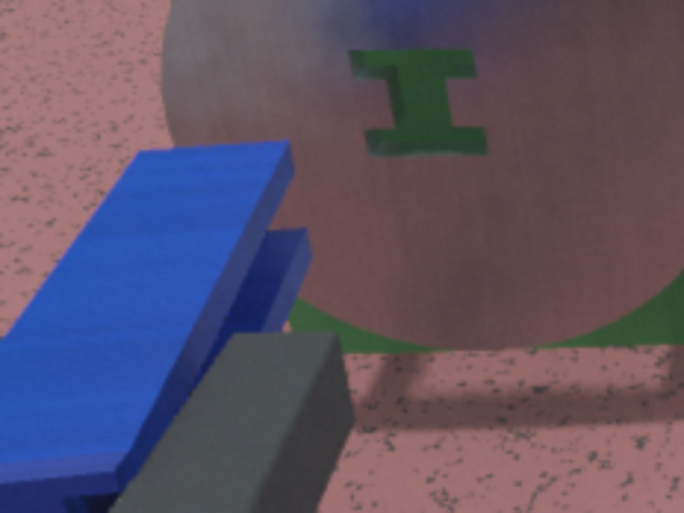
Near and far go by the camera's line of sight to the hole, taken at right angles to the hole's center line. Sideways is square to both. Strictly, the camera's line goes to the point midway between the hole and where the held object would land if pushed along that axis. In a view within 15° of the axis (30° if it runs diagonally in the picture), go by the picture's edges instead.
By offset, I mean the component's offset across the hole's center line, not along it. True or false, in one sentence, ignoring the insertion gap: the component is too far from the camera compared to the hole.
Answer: True, it is too far from the camera.

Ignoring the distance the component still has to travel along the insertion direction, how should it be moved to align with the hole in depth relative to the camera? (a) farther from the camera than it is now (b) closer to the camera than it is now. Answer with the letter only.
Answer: b

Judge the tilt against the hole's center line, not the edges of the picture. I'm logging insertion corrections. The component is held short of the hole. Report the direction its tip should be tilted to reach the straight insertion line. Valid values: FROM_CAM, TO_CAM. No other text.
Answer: TO_CAM

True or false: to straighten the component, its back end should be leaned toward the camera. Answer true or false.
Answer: false

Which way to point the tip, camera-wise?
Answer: Toward the camera.

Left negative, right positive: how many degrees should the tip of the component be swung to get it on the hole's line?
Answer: 6°

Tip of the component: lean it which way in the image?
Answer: Right

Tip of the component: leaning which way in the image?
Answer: Left

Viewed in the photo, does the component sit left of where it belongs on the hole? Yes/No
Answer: Yes

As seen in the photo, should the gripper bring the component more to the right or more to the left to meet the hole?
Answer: It should bring it more to the right.
